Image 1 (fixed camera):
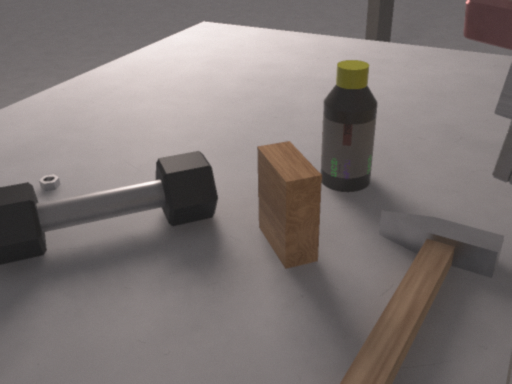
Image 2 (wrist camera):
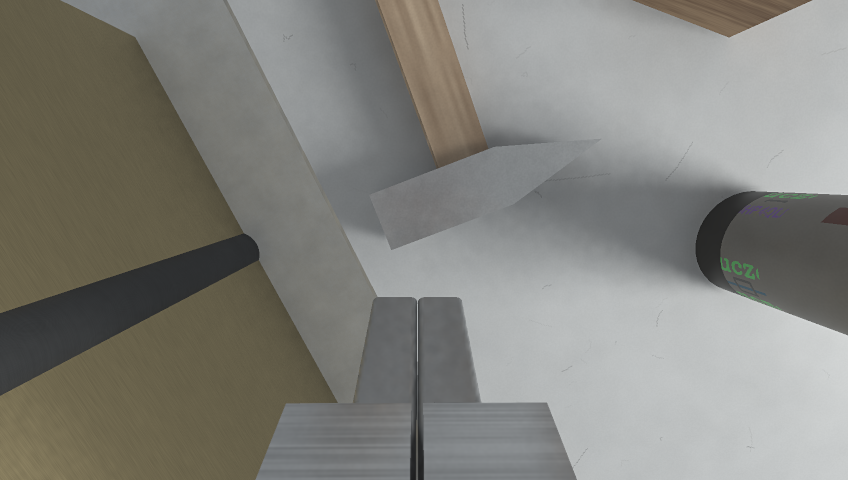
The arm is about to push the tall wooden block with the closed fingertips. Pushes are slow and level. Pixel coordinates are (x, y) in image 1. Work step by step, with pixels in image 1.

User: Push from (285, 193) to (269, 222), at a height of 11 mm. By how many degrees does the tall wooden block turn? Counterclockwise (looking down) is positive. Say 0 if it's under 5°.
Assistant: Center of mass: (287, 203)
Looking along the push, its line passes 18 mm right of the center of mass.
Pushing on the right turns it counterclockwise.
Answer: 18
